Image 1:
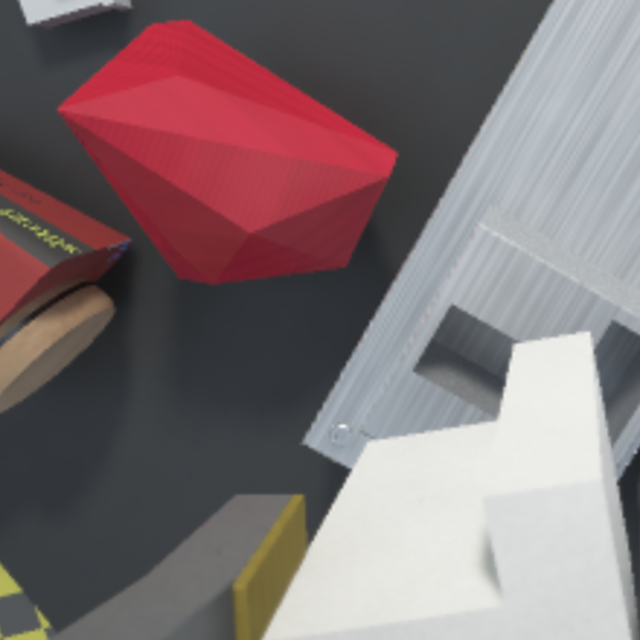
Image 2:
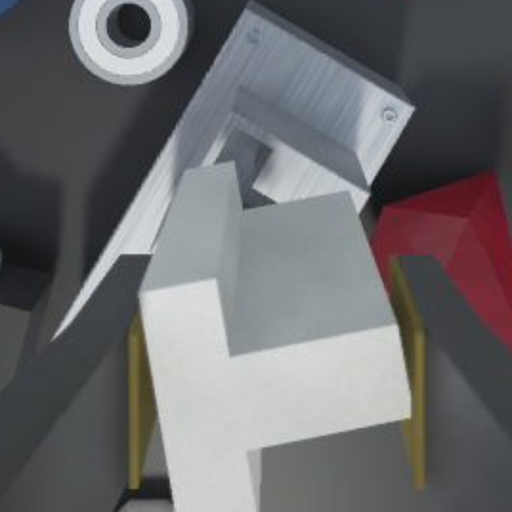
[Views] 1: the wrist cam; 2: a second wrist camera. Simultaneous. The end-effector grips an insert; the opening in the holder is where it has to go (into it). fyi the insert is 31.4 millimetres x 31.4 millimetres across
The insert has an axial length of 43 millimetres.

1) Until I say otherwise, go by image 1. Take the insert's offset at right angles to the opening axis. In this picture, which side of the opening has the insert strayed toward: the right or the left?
It has strayed toward the left.
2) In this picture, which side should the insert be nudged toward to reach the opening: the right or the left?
It should be nudged toward the right.
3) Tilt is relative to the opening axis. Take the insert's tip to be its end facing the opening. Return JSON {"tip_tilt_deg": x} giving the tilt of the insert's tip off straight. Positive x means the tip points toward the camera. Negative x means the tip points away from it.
{"tip_tilt_deg": 2.0}
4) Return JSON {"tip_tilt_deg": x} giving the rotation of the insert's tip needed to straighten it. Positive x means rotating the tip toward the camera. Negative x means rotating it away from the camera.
{"tip_tilt_deg": -2.0}
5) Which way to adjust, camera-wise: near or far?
Near.
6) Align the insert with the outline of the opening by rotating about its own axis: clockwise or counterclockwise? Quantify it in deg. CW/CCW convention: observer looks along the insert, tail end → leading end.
clockwise, 40.6°
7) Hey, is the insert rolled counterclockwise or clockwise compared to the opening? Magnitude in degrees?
counterclockwise, 40.6°
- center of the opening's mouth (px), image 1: [524, 390]
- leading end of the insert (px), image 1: [493, 463]
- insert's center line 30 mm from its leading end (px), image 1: [467, 591]
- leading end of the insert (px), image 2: [276, 233]
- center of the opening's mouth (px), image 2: [260, 222]
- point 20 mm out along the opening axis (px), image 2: [257, 273]
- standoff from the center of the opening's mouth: 15.2 mm
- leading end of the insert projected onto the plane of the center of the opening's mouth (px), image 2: [276, 199]
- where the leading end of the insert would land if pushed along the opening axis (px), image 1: [499, 423]
